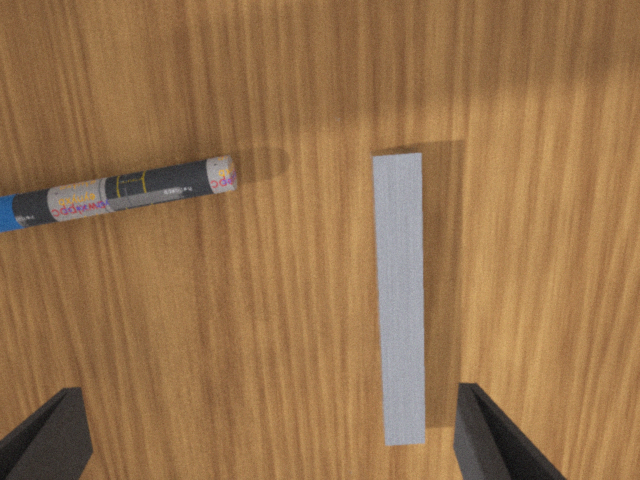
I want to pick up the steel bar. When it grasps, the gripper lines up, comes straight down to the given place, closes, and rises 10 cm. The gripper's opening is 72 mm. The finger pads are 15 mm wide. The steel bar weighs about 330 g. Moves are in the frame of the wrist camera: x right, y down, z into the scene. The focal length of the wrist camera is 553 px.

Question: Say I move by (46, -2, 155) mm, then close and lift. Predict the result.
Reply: The fingers miss it, and close on air.

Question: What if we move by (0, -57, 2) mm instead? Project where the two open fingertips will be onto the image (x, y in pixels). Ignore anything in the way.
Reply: (90, 128) and (453, 123)

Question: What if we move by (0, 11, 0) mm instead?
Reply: (87, 475) and (455, 470)

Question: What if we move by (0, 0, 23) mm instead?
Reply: (128, 388) and (431, 384)

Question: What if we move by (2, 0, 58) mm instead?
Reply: (176, 357) and (415, 354)
